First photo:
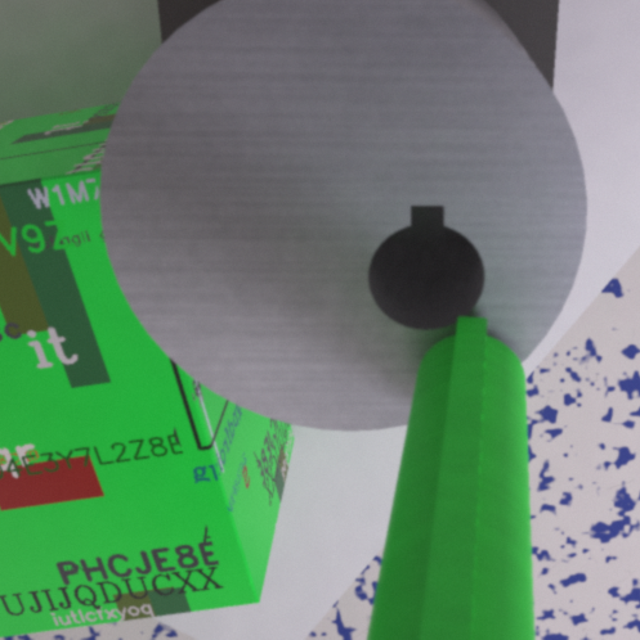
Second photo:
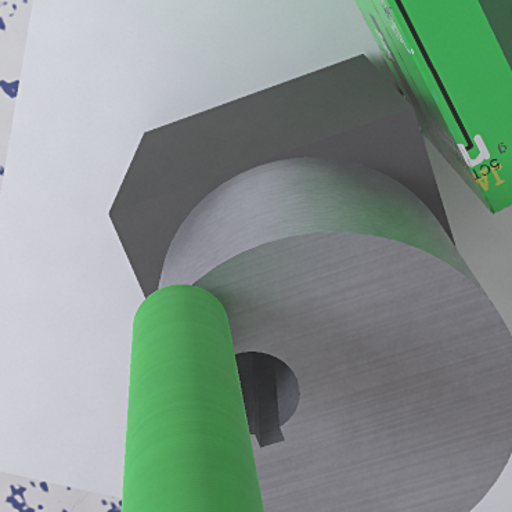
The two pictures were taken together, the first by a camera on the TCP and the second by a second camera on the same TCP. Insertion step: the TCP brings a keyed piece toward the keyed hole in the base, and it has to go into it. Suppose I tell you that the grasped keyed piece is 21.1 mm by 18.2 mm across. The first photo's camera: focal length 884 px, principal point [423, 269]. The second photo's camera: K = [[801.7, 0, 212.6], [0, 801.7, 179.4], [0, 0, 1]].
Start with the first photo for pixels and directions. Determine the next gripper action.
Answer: Tilt the keyed piece's tail end 6° right, pivoting on its tip. Shift the keyed piece 5.9 mm left and 19.2 mm towards the camera. Then guide it straight in.
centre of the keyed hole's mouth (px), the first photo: [426, 278]
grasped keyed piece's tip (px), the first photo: [471, 381]
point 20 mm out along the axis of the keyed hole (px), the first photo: [428, 336]
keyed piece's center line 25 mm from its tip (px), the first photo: [464, 470]
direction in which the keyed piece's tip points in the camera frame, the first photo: [0.09, -0.39, 0.92]
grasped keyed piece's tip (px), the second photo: [180, 328]
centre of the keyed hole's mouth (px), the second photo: [252, 393]
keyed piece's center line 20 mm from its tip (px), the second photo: [184, 384]
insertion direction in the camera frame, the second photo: [0.03, -0.31, 0.95]
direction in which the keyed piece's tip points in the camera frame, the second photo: [-0.07, -0.28, 0.96]
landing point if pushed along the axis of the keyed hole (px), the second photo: [181, 325]
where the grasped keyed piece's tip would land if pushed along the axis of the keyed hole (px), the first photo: [470, 378]
